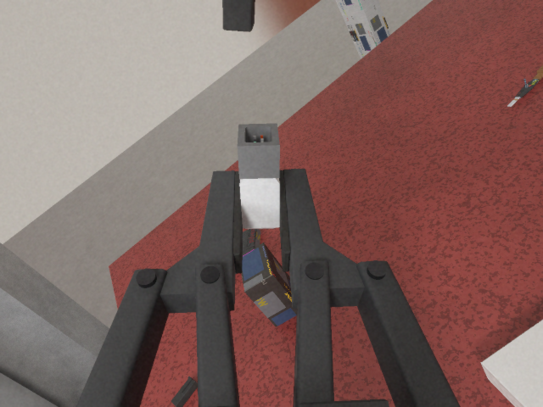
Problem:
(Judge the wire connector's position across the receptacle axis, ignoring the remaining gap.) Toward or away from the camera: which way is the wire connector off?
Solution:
Toward the camera
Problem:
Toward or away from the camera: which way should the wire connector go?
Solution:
Away from the camera
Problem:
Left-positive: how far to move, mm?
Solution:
-3.6 mm
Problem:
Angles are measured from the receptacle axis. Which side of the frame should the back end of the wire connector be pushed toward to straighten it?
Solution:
Left
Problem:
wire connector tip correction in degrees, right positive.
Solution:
4
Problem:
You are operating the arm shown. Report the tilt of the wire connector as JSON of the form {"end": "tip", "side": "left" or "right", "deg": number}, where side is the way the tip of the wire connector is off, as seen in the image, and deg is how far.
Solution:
{"end": "tip", "side": "left", "deg": 4}
